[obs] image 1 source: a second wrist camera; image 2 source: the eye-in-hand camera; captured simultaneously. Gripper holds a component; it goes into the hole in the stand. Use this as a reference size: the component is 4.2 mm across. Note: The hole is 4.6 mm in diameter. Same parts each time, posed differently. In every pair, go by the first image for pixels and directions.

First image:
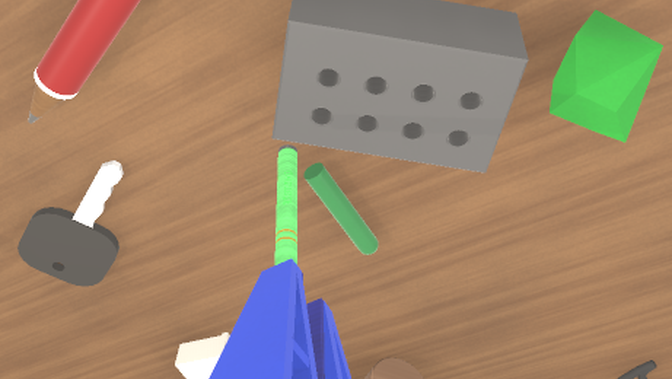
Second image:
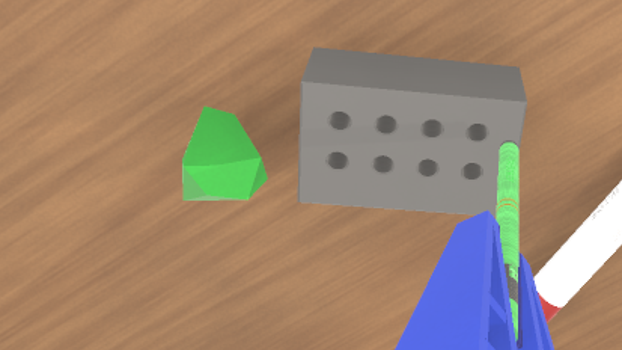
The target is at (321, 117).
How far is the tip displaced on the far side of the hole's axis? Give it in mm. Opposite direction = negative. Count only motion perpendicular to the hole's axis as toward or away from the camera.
+2.5
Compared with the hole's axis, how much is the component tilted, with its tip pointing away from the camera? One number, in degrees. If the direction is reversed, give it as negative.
-2
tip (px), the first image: (287, 152)
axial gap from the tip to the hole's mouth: 10.8 mm

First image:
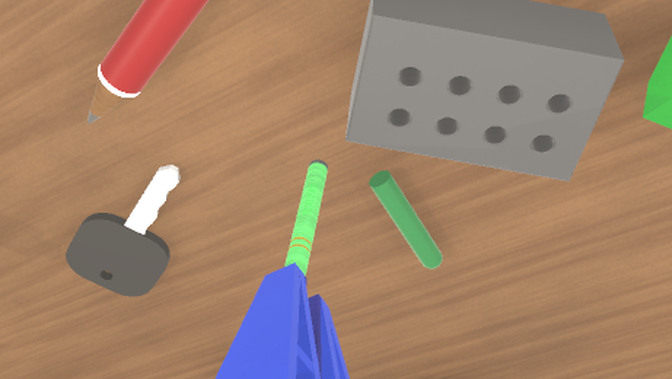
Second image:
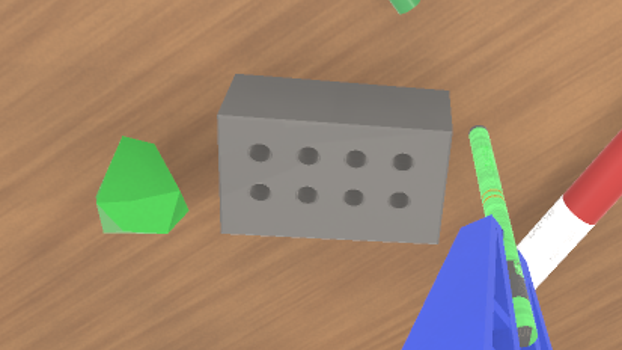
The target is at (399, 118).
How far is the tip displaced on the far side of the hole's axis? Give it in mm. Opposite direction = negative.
+10.8
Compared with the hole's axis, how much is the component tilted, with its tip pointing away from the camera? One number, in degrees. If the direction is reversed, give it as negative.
0
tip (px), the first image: (318, 167)
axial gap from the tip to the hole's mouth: 5.8 mm

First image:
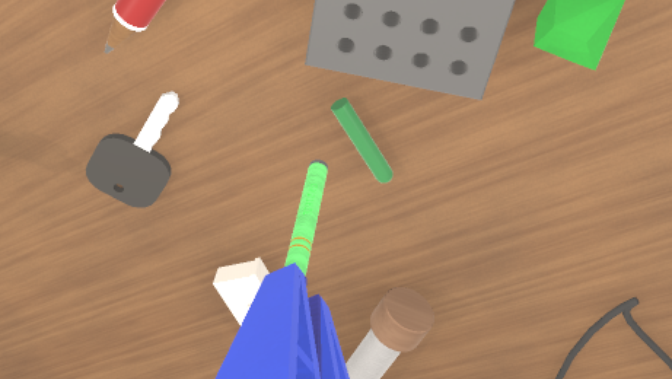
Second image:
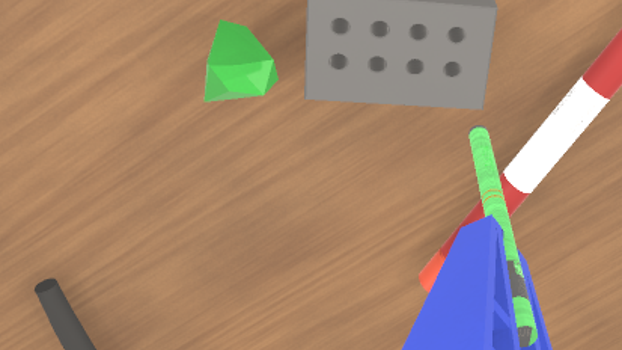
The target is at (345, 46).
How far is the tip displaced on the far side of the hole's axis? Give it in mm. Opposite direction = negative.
0.0
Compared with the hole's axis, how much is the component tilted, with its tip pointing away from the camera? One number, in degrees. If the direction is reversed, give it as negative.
0
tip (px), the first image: (318, 167)
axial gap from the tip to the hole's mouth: 53.9 mm

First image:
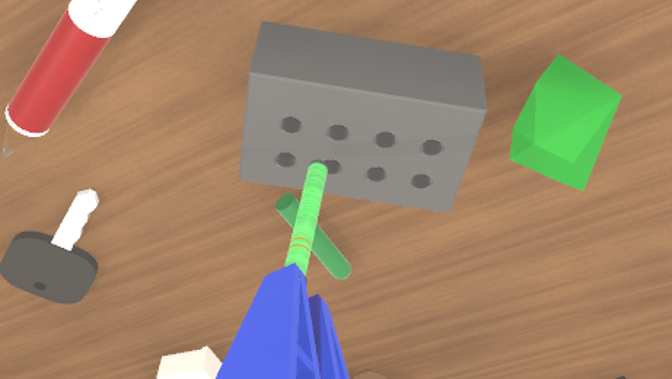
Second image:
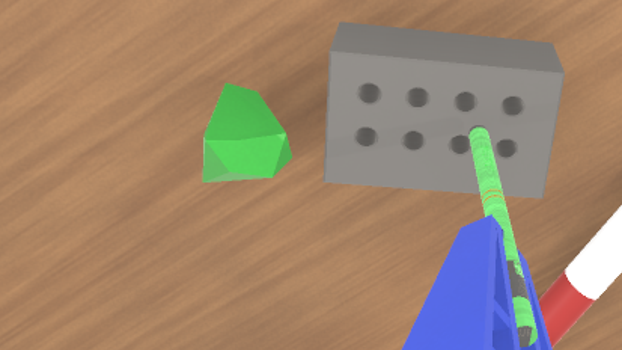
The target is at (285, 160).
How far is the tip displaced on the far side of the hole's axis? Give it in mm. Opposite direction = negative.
-4.4
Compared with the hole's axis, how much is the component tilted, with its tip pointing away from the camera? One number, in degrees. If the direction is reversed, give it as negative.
+4
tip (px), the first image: (318, 167)
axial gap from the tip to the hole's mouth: 5.3 mm

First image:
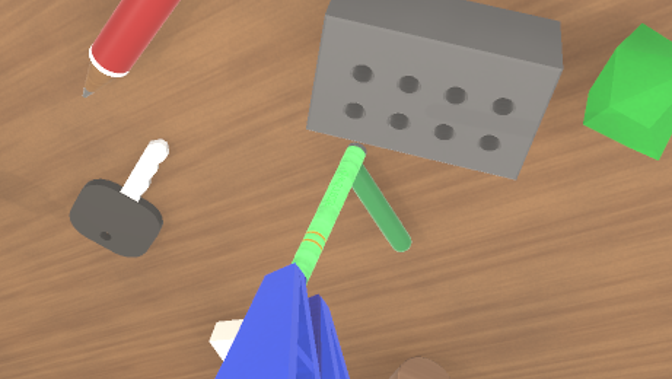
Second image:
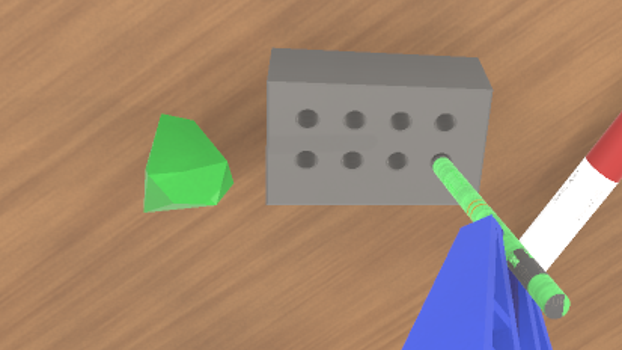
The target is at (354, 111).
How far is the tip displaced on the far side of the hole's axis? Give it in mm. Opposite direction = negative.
-2.4
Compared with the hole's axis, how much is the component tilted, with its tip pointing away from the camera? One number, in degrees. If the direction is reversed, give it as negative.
-9
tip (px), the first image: (357, 149)
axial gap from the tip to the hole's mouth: 15.6 mm
